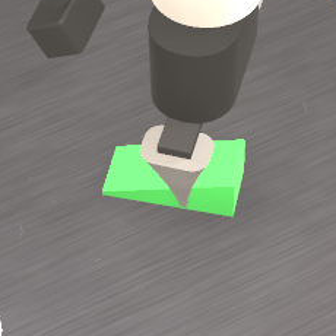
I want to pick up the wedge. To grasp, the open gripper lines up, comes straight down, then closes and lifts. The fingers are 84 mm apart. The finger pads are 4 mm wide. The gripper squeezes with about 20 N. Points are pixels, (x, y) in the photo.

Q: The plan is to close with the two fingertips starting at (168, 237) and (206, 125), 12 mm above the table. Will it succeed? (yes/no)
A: yes
